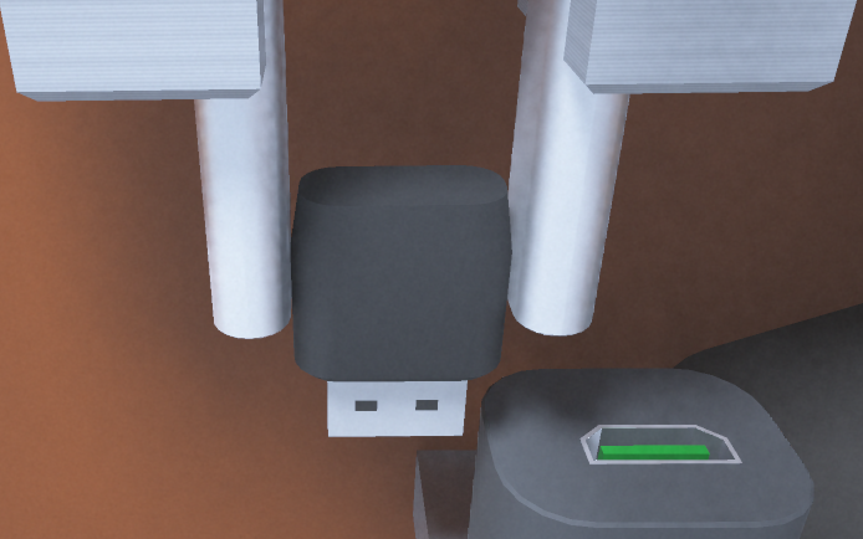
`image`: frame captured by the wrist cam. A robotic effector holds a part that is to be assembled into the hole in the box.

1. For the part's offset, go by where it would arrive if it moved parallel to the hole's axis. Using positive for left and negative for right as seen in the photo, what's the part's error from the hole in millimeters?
+27 mm

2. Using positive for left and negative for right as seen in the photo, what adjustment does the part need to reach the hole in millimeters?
-27 mm
